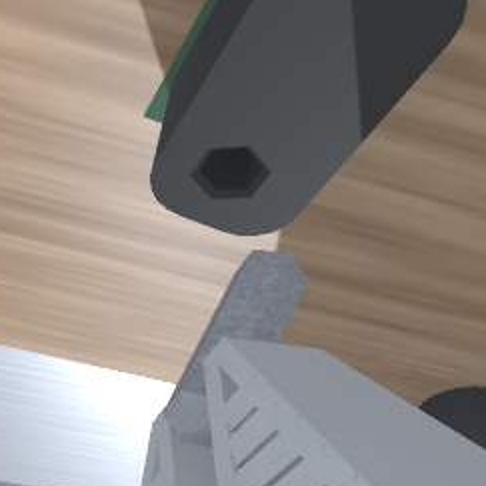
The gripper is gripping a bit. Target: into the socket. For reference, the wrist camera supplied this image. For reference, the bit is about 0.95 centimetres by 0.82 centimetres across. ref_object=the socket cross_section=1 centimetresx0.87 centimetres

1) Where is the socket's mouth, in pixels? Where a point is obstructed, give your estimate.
(229, 173)

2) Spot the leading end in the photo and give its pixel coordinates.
(271, 273)

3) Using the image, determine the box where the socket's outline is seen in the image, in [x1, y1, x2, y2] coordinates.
[199, 151, 261, 194]

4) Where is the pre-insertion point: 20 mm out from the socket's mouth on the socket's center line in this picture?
(215, 262)

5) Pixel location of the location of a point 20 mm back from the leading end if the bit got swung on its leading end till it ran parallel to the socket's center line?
(258, 390)

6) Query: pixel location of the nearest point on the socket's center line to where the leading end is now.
(210, 295)

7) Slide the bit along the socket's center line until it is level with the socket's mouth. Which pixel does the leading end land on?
(285, 147)

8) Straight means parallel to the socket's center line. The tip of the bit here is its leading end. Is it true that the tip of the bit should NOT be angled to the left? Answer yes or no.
no

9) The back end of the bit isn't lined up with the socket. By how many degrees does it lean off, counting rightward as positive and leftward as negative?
-11°

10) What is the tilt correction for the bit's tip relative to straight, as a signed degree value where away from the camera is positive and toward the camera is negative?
-11°

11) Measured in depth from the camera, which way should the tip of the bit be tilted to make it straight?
Toward the camera

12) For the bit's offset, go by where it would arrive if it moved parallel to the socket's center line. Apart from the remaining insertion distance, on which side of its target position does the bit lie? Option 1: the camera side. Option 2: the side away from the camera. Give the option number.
1

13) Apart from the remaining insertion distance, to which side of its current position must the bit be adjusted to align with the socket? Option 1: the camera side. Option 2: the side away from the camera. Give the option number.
2

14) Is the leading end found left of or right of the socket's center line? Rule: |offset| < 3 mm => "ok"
Right

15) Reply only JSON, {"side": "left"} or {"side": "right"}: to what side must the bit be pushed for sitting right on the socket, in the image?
{"side": "left"}

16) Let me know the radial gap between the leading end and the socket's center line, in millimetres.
9.5
